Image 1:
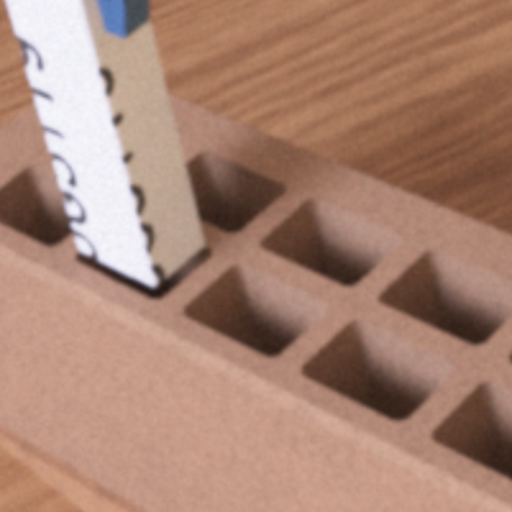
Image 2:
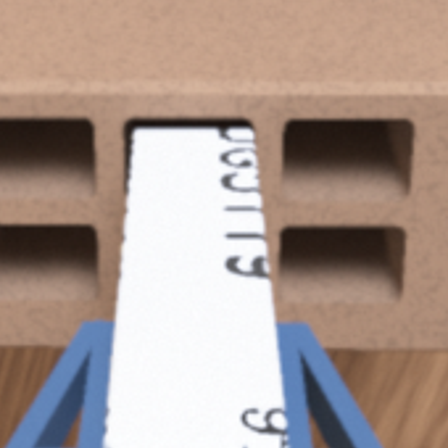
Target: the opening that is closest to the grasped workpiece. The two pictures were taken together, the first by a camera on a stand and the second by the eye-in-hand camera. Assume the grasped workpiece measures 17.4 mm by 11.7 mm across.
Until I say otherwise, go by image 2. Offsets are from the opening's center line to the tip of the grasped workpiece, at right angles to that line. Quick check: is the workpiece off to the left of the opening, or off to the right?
It's off to the right.
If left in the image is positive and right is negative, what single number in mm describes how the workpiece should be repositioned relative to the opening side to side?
+0.7 mm
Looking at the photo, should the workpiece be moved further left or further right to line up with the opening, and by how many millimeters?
Further left, 0.7 mm
